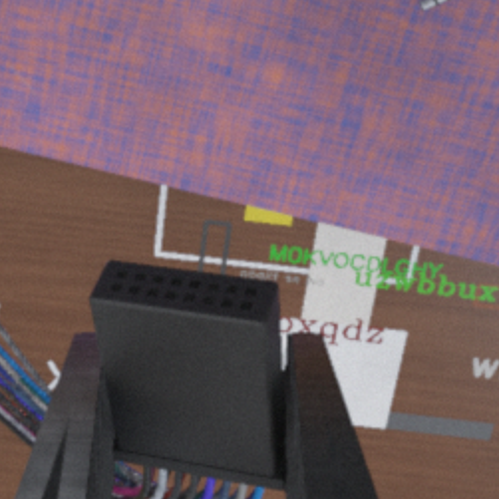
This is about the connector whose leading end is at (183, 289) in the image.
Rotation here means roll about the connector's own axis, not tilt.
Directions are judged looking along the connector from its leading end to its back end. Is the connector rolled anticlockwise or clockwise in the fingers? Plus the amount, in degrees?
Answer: 15° clockwise
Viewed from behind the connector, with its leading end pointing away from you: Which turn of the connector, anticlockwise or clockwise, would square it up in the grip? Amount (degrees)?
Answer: 15° clockwise
